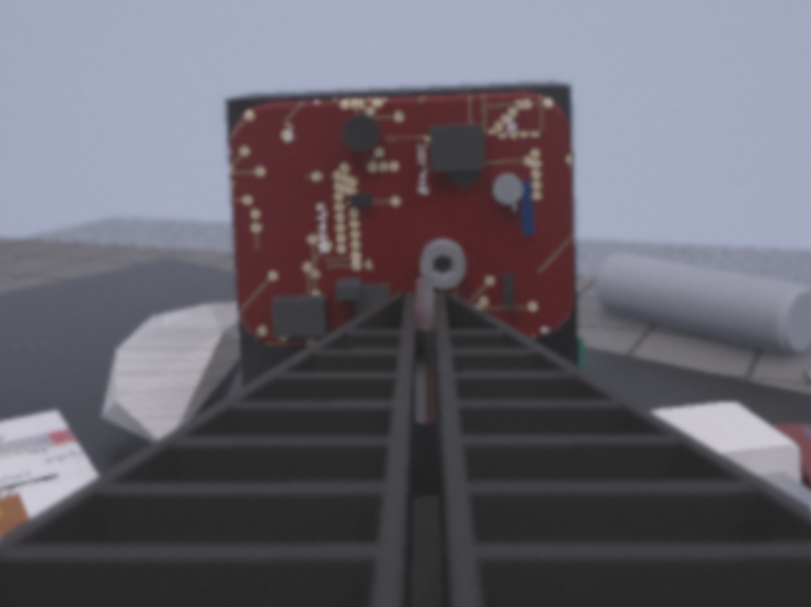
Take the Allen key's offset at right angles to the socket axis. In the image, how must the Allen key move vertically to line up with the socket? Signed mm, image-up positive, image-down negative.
+2.2 mm
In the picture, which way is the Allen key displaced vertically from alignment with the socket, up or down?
Down
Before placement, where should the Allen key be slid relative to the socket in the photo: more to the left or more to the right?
It should be slid more to the right.
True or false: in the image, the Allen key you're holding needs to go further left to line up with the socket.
False
